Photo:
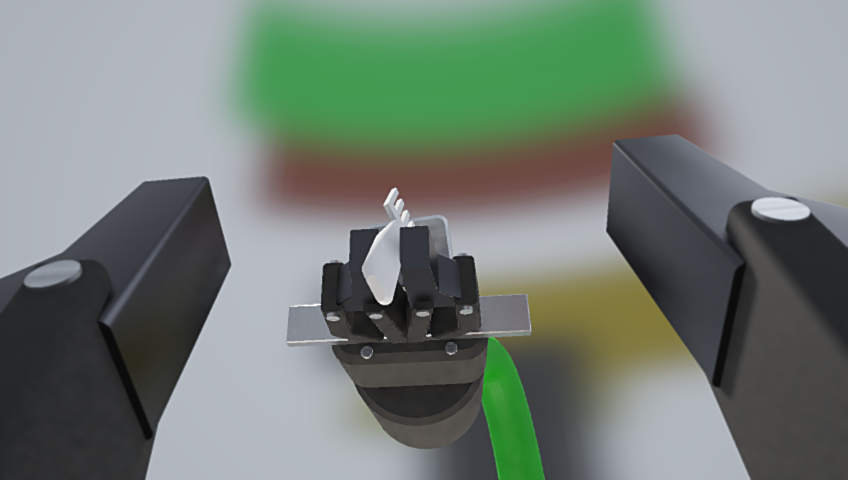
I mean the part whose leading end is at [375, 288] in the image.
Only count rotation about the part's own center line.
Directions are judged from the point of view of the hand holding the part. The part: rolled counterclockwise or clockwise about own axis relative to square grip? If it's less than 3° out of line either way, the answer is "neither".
clockwise
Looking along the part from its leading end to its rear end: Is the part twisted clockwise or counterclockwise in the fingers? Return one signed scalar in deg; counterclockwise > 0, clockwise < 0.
+23
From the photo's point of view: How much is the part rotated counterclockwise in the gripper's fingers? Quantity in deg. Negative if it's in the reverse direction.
+23
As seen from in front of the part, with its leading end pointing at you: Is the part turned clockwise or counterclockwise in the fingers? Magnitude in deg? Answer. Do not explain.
23° counterclockwise
